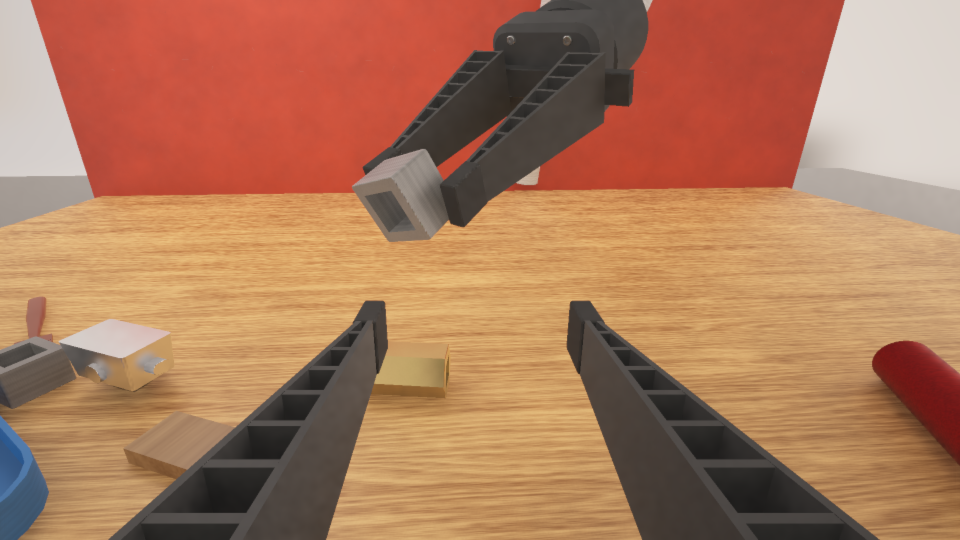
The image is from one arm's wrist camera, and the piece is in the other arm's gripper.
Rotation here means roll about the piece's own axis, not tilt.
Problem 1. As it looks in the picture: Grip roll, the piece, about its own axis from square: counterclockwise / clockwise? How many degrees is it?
19.6 deg counterclockwise

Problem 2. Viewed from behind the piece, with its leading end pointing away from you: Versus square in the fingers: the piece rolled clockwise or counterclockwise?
Clockwise

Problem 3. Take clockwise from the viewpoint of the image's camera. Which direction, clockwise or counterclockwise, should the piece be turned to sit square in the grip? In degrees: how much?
19.6 deg clockwise

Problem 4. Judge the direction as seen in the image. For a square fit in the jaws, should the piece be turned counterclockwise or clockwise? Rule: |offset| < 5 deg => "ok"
Clockwise
